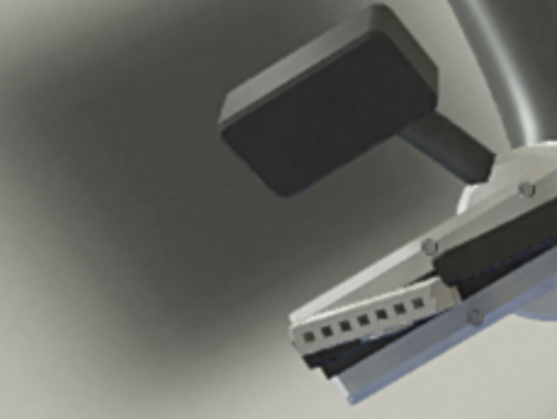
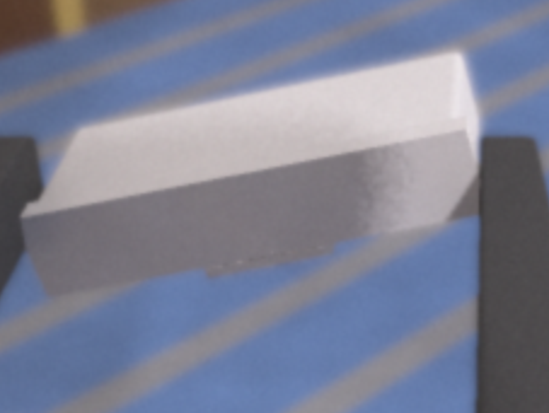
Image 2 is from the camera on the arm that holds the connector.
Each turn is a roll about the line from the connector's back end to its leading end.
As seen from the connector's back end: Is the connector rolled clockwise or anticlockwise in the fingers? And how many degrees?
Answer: 13 deg anticlockwise

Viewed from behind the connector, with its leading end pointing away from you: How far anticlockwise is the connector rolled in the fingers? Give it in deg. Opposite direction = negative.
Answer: +13

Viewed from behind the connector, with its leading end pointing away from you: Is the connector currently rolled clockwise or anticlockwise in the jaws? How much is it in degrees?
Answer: 13 deg anticlockwise
